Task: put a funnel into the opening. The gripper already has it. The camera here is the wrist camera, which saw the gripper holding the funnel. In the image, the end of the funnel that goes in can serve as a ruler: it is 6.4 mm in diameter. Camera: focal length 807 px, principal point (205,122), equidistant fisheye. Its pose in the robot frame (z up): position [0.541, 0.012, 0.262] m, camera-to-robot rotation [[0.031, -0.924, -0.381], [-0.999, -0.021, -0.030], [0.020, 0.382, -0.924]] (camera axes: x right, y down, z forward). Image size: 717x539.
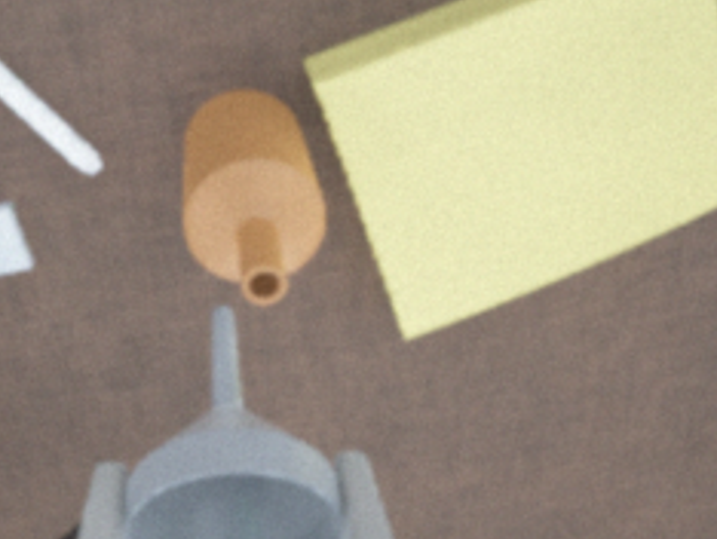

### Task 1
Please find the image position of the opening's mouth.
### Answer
(264,285)
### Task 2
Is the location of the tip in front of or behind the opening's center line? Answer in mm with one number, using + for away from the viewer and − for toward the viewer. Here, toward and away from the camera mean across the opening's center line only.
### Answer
1.9
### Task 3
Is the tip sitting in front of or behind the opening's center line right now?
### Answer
Behind
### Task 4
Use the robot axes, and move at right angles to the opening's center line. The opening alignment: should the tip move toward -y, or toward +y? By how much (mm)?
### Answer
11.0 mm -y
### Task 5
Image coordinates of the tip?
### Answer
(222,314)
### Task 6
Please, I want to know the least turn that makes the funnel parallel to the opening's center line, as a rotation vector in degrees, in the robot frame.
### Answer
[0, 2, 0]
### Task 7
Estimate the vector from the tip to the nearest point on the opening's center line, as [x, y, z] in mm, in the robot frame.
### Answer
[3.5, -11.0, 0.0]
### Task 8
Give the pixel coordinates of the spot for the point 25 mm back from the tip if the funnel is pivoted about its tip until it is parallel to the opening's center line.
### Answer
(227,379)
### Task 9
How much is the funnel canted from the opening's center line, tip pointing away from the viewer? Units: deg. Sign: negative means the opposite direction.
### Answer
-1.6
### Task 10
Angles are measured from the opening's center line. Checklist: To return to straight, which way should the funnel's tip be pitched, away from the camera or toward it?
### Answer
The tip should be pitched 1.6° away from the camera.
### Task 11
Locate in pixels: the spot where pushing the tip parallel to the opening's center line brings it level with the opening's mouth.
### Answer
(221,296)
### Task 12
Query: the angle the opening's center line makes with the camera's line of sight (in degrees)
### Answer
34.4
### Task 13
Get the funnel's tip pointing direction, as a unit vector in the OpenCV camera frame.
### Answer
[-0.01, -0.41, 0.91]
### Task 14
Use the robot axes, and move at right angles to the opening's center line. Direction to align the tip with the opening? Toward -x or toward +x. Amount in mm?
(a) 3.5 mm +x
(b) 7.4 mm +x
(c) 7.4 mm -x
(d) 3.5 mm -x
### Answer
a
